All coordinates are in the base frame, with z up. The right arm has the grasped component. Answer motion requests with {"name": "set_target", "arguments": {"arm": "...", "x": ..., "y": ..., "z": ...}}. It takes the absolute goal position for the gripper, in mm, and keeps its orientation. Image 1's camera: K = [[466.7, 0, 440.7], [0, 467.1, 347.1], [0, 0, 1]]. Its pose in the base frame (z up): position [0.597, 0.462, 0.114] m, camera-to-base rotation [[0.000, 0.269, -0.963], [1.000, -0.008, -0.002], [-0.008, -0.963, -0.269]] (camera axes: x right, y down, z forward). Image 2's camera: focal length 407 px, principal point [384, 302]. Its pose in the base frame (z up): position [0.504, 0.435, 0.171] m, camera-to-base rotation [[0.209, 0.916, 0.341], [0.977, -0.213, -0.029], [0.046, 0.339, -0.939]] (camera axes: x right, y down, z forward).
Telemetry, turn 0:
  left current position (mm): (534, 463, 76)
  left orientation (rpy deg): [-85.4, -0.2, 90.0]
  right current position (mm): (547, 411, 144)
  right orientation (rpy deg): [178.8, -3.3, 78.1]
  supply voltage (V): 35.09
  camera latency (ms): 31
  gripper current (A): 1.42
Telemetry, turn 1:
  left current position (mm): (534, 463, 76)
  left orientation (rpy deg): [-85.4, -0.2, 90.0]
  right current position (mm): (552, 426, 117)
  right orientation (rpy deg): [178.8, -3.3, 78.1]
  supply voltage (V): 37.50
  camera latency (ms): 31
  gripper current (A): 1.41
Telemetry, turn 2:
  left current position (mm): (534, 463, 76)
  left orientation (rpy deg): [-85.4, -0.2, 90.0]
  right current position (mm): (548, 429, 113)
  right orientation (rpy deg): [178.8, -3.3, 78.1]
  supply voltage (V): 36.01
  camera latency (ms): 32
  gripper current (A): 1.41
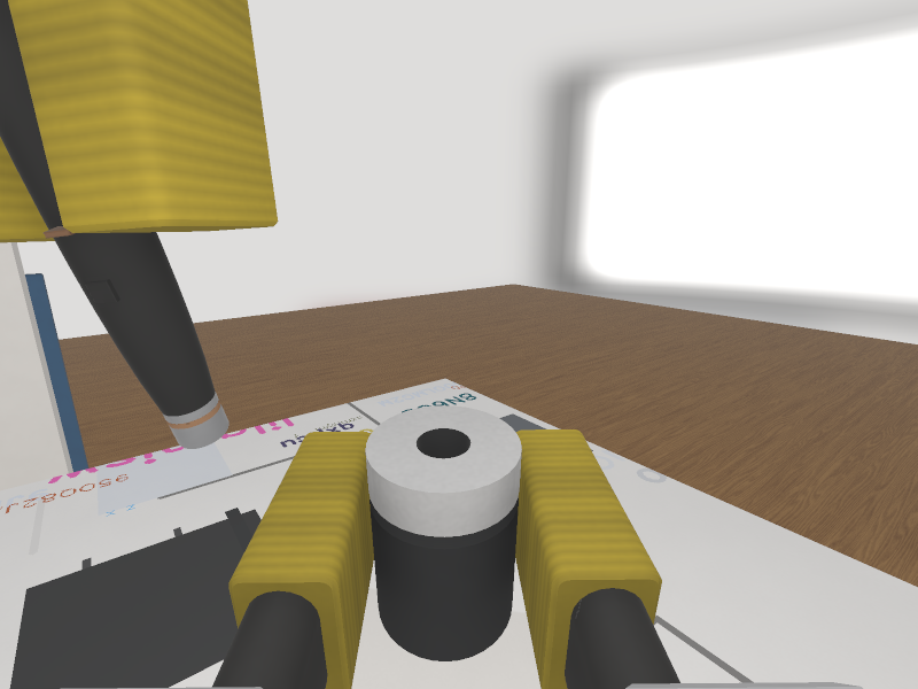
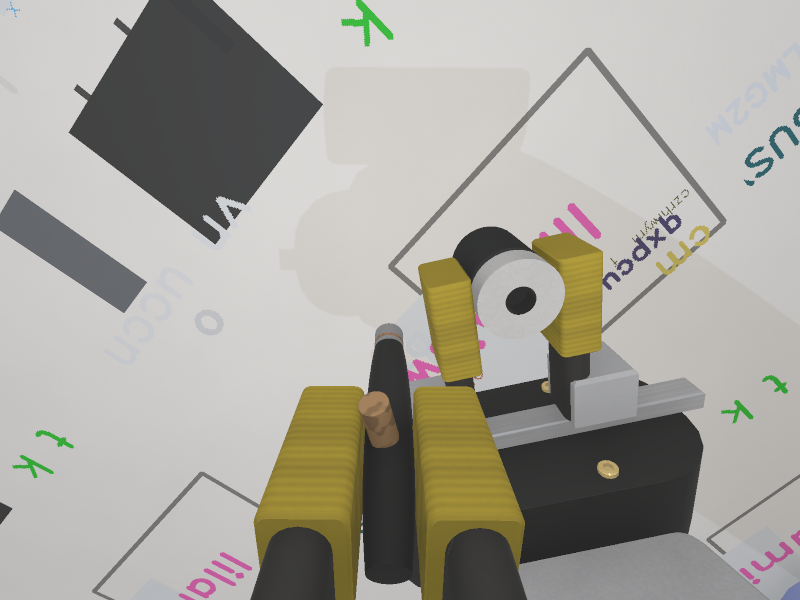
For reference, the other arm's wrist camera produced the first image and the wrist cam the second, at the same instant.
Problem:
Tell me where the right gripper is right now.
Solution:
(548, 429, 113)
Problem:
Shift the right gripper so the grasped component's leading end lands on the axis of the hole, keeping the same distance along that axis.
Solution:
{"name": "set_target", "arguments": {"arm": "right", "x": 548, "y": 460, "z": 113}}
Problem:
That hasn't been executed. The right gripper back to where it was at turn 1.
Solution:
{"name": "set_target", "arguments": {"arm": "right", "x": 552, "y": 426, "z": 117}}
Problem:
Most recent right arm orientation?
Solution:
[178.8, -3.3, 78.1]
